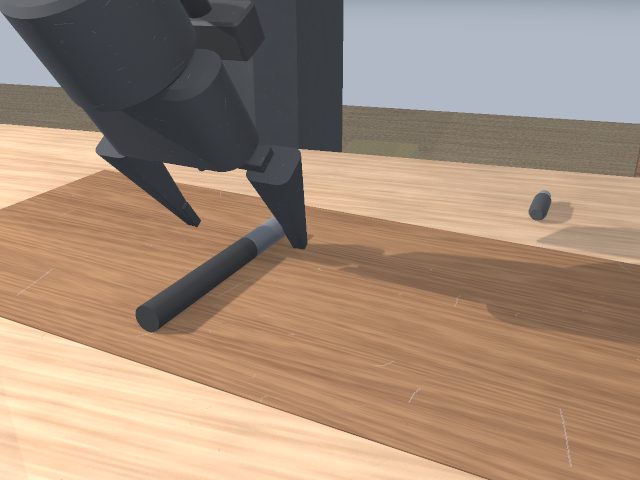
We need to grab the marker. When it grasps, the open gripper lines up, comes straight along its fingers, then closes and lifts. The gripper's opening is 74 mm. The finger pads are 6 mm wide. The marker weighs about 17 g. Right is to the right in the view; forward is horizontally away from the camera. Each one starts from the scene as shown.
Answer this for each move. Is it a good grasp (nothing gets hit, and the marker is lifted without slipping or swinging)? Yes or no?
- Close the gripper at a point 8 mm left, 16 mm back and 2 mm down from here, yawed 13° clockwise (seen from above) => No
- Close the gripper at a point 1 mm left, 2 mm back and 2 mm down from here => No
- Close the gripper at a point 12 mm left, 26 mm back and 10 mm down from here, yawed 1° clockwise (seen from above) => Yes
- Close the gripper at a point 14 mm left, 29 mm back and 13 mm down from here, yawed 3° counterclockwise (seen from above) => Yes
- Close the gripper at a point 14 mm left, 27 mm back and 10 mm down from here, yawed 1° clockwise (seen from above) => Yes
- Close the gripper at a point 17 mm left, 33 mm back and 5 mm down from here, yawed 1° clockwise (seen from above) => No
